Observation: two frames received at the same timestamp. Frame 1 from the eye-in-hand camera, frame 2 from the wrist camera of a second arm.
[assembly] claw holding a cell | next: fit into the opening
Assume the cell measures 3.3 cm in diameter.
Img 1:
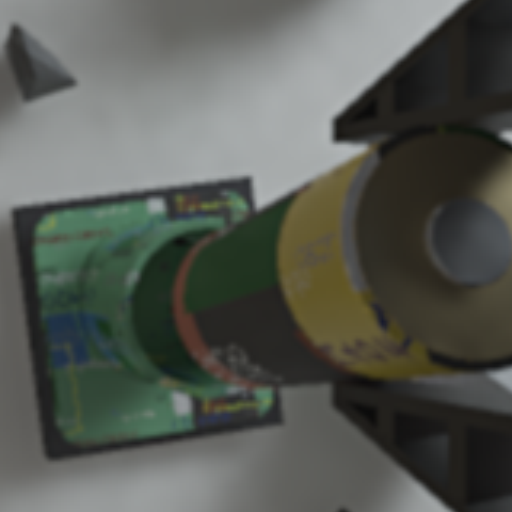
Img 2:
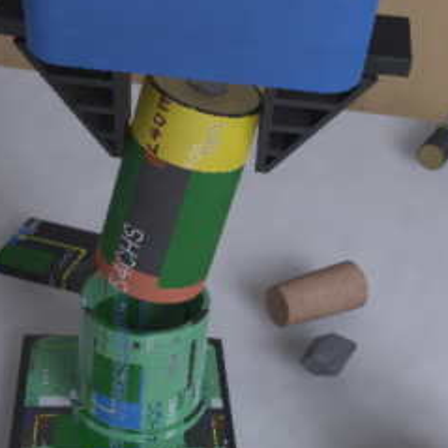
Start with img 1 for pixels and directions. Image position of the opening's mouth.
(209, 308)

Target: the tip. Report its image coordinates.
(252, 306)

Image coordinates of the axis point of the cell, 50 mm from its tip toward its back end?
(410, 259)

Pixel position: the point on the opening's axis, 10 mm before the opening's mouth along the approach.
(228, 311)

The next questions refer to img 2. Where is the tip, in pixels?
(150, 267)

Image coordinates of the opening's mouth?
(145, 296)

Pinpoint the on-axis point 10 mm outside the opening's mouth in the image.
(147, 268)

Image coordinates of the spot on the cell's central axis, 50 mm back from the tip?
(195, 120)

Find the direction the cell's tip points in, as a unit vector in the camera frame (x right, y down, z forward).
[-0.28, 0.85, 0.44]

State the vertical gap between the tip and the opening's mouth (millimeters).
12.8 mm

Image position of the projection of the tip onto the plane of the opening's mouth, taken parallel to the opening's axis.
(148, 304)

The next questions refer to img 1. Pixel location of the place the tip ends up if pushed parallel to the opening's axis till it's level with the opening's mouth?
(226, 303)

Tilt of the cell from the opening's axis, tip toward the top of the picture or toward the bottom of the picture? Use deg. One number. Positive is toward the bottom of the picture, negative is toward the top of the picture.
11

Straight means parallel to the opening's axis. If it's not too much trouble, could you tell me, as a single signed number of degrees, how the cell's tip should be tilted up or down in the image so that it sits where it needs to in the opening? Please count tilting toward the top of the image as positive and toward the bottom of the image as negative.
+11°

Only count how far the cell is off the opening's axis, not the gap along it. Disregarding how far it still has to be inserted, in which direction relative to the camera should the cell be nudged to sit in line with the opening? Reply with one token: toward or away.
toward

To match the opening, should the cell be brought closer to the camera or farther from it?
Closer

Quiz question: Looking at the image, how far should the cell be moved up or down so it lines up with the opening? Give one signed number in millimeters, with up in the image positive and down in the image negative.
-1.6 mm

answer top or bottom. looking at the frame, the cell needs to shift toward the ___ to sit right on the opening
bottom
